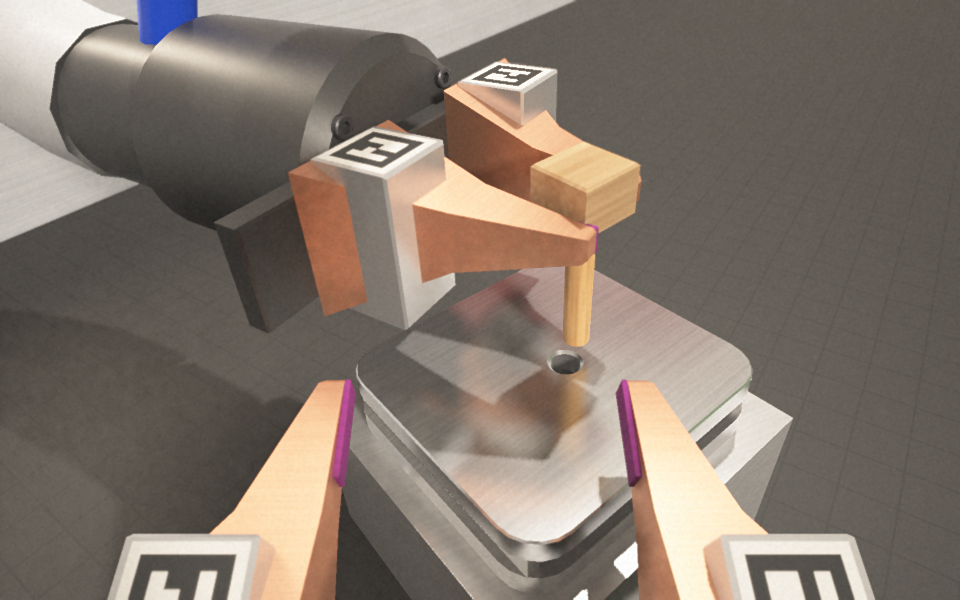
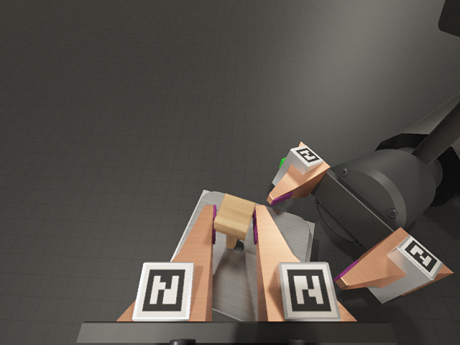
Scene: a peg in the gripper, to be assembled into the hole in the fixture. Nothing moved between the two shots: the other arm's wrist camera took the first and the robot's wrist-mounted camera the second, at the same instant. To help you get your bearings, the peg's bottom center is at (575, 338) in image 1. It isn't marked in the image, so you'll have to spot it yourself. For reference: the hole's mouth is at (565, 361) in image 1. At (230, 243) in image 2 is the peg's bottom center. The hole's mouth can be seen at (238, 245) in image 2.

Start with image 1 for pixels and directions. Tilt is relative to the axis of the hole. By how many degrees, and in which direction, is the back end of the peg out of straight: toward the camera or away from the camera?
3°, toward the camera
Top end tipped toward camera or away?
toward
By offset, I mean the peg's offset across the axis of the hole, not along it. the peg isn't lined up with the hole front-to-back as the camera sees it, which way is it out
back, away from the camera
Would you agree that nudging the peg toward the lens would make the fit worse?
No
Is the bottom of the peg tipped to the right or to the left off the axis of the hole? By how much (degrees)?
0°
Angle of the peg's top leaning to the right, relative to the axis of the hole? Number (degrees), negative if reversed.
0
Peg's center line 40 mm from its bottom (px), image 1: (583, 183)
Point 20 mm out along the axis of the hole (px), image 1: (568, 291)
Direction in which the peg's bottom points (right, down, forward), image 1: [0.07, 0.78, 0.63]
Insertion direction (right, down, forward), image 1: [0.05, 0.80, 0.59]
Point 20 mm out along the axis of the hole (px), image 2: (239, 235)
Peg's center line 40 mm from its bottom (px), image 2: (234, 215)
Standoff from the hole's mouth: 3.6 mm
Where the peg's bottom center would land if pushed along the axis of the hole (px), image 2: (230, 245)
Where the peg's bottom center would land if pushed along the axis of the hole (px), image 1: (575, 350)
